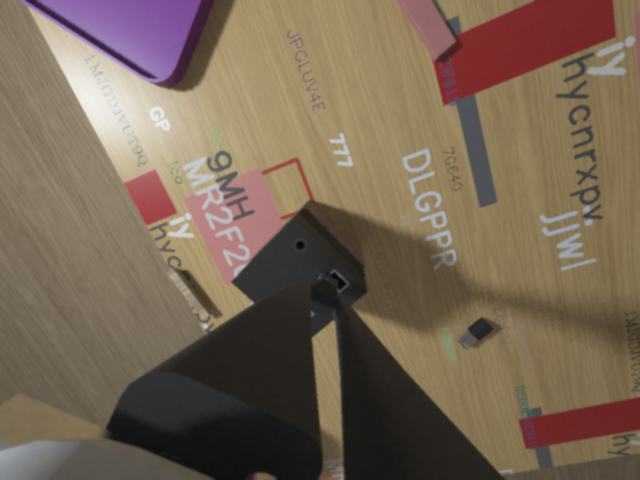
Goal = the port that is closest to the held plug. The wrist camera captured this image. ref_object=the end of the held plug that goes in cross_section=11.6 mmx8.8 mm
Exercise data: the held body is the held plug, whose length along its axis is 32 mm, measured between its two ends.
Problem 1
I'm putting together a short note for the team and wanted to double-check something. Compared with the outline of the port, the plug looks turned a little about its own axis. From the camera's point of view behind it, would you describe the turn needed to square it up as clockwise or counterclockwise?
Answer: Clockwise

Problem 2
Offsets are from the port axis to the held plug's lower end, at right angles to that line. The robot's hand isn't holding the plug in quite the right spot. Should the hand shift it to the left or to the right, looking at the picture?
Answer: It should shift it to the right.

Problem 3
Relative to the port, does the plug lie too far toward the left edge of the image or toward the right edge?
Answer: It lies too far toward the left edge.

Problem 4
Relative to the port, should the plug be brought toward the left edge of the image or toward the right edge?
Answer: It should be brought toward the right edge.

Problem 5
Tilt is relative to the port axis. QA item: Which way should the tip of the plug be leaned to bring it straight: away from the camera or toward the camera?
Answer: The tip should be leaned 4° toward the camera.

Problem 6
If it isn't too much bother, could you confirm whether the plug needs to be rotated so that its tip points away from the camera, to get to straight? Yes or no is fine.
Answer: No

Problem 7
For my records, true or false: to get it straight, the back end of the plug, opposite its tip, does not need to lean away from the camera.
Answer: False

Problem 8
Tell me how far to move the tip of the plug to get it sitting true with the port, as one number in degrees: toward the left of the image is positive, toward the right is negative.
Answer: 5°

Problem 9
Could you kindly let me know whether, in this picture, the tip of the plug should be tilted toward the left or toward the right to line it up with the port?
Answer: The tip should be tilted toward the left.
